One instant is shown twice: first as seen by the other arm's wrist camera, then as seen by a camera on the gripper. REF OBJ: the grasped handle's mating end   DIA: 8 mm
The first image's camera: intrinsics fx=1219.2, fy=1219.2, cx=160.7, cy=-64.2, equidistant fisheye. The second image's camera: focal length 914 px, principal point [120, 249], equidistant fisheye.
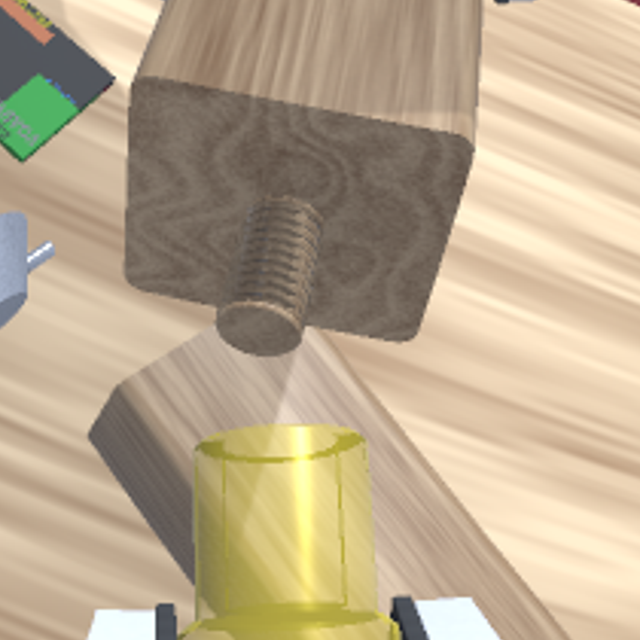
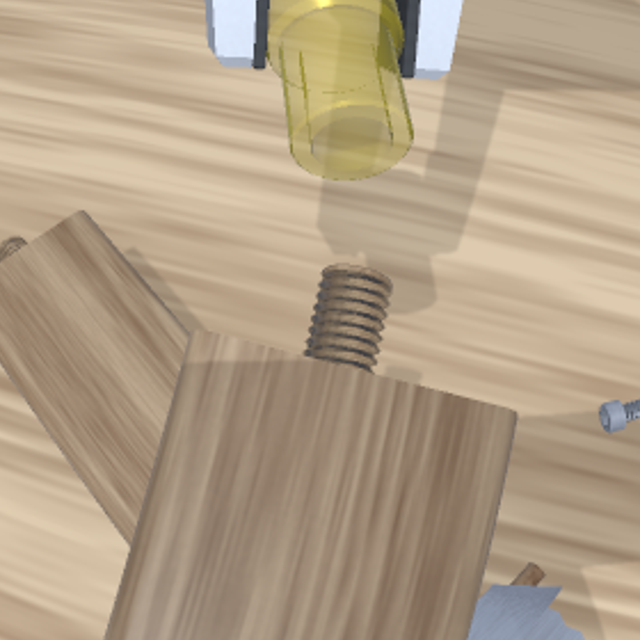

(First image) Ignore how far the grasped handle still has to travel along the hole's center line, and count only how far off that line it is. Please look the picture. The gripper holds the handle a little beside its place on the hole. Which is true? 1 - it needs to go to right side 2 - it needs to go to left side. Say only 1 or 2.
1
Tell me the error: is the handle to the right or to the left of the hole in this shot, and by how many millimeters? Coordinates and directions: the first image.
To the left, 1.4 millimeters
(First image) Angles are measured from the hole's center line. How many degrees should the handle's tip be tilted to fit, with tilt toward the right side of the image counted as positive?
13°
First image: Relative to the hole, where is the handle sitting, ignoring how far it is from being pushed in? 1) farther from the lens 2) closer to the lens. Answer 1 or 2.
1
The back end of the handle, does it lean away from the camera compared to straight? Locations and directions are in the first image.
Yes
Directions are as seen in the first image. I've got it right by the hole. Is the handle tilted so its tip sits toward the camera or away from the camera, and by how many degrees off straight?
Tip toward the camera, 17°
